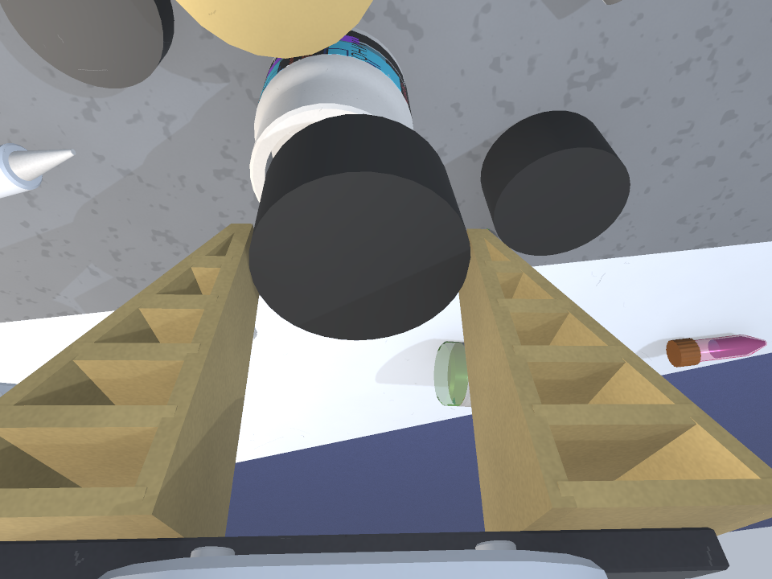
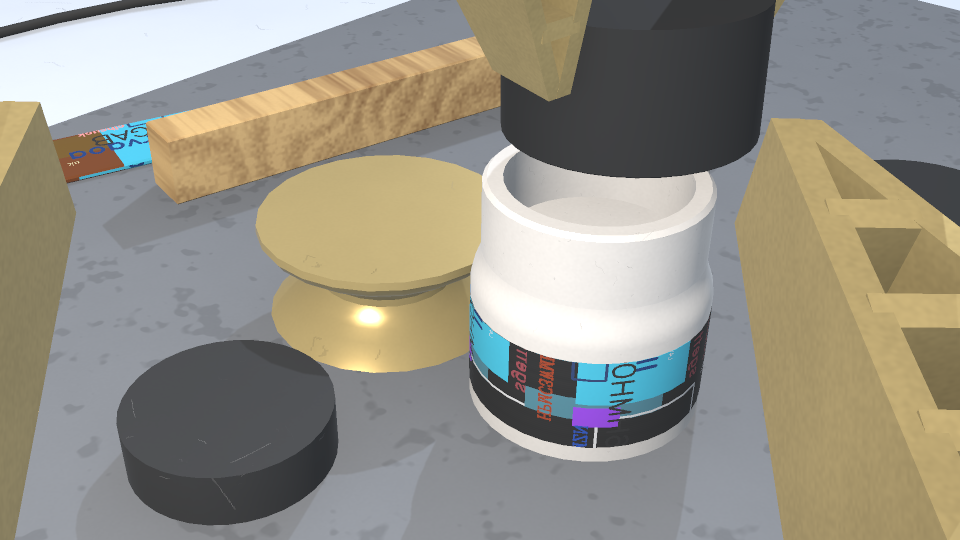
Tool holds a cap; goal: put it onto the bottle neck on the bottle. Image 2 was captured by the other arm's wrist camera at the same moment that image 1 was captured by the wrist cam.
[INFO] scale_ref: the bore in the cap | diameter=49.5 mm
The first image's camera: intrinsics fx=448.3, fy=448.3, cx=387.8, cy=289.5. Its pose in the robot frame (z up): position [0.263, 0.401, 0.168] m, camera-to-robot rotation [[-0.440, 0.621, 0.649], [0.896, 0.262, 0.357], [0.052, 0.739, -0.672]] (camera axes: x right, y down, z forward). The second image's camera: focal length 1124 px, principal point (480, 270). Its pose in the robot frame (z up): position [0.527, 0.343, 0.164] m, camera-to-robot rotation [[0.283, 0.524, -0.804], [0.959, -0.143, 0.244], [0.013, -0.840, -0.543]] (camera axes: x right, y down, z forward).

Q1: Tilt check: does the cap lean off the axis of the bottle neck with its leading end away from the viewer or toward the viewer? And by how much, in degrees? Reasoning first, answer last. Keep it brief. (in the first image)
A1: If it were straight, the cap would be seen about 37° from end-on
It's seen about 33° from end-on
Its back end leans 37 - 33 = 4° toward the viewer, so its leading end points away from the viewer
=> 4° away

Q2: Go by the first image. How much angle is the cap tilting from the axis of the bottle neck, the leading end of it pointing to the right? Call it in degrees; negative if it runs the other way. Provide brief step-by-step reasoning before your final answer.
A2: Leading end at (358, 204)
20 mm back along its center line: (360, 248)
If it were straight, that would be at (358, 252)
The difference has a component of 1.7 px to the right
At about 3.94 px/mm, that's 1.7 / 3.94 = 0.4 mm
Its back end leans asin(0.4 / 20) = 1° that way, so its leading end points to the left
=> -1
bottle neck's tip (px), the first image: (333, 184)
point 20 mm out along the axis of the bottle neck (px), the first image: (330, 227)
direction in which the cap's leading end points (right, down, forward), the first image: [-0.08, -0.69, 0.72]
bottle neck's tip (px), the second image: (599, 177)
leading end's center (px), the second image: (628, 125)
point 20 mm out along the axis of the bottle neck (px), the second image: (606, 87)
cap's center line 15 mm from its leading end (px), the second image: (632, 55)
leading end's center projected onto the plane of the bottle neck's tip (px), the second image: (624, 167)
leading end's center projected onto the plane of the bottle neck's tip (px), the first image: (358, 185)
